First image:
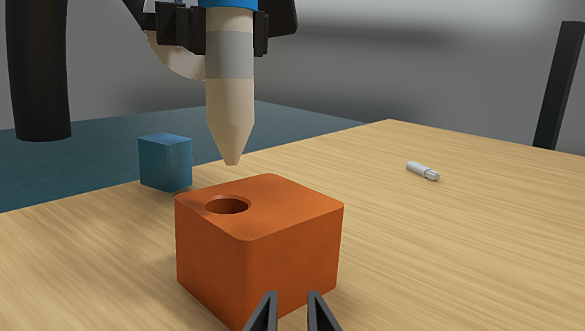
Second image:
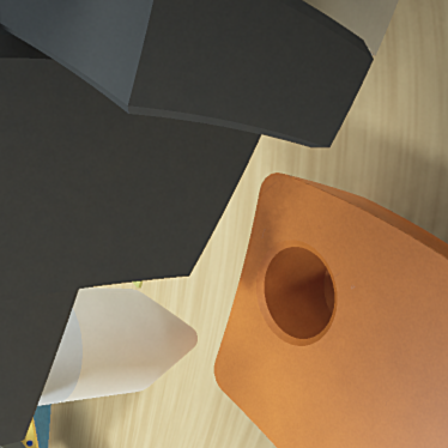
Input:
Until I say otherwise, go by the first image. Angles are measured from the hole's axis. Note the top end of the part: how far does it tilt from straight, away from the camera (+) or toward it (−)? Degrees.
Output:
8°
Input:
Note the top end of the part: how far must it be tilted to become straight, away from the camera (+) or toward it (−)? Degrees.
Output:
-8°
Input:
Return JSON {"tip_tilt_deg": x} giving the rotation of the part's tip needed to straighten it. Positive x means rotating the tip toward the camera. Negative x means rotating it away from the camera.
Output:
{"tip_tilt_deg": -8}
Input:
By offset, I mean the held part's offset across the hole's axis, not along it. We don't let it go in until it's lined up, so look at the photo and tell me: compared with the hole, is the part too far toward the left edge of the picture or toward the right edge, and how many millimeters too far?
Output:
Toward the right edge, 3 mm
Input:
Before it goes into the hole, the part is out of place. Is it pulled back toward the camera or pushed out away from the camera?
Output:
Pulled back
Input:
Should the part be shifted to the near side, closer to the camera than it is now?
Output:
No
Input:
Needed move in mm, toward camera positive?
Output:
-21 mm
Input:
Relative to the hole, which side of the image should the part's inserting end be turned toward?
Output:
Left
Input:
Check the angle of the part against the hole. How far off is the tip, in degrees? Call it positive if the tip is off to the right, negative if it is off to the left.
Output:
+2°
